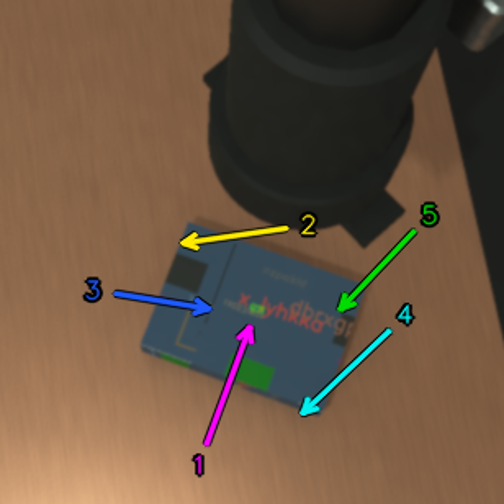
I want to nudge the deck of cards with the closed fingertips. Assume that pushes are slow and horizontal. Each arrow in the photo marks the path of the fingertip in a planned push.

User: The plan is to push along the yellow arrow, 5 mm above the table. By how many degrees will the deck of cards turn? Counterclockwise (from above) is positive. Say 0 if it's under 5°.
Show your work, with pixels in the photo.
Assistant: The push goes from [286, 228] to [183, 243].
In the photo, it goes mostly left.
The center of mass is at [253, 318].
The push's line passes above the center of mass.
Pushing left, above the center of mass, turns it counterclockwise.
Answer: 14
